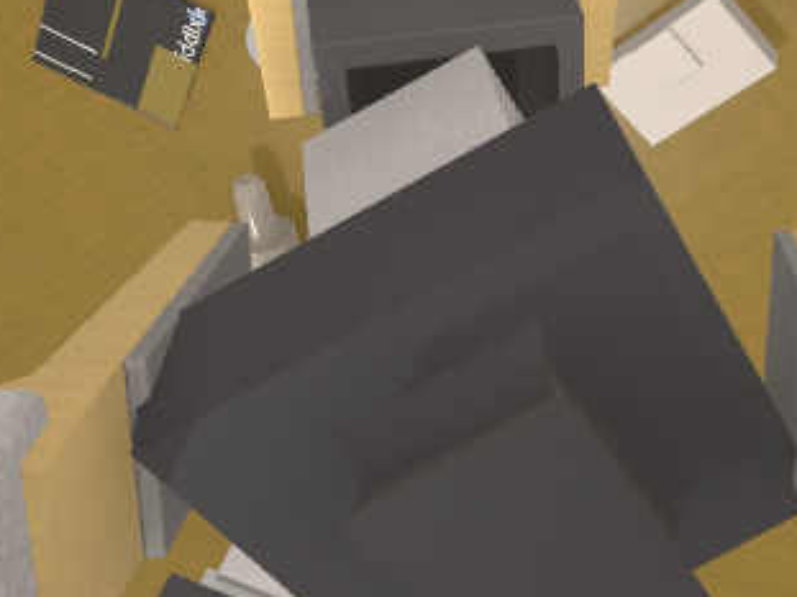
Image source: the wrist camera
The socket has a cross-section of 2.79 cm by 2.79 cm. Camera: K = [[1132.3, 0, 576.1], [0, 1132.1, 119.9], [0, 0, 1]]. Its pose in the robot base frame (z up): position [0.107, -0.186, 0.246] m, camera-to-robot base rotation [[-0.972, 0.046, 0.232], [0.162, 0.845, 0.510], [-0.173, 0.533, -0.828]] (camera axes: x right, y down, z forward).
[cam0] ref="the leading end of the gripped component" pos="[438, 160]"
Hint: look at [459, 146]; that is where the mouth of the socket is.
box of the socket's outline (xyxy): [353, 50, 553, 236]
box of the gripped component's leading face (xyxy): [308, 47, 556, 262]
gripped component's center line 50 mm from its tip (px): [502, 407]
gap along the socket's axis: 2.6 mm
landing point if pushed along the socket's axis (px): [435, 150]

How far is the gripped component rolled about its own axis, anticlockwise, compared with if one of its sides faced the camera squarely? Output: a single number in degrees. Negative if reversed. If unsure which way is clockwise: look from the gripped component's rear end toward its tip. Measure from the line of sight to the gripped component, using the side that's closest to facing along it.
17

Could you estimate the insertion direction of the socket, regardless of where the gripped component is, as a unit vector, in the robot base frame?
[0.40, -0.04, -0.91]

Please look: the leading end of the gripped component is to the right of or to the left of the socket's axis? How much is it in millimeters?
left, 3.6 mm

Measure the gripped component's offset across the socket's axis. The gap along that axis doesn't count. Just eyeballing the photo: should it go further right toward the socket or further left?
It should go further right.

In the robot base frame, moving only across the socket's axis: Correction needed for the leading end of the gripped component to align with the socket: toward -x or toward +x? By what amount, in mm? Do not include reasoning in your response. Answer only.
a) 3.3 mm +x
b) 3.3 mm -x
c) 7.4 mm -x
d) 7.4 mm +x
b

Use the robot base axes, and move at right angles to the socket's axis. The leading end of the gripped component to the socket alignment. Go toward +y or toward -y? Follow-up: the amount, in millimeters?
+y, 0.3 mm

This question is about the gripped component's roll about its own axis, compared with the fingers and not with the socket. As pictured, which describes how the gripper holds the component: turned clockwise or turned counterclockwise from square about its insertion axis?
It's held turned counterclockwise from square.

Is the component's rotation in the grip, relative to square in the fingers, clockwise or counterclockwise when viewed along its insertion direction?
Counterclockwise

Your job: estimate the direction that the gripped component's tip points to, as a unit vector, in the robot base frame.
[0.40, -0.04, -0.91]

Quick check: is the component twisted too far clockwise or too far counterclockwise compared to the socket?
counterclockwise

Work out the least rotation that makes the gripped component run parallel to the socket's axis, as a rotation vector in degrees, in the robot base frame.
[0, 0, 0]
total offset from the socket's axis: 3.6 mm
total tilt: 0°
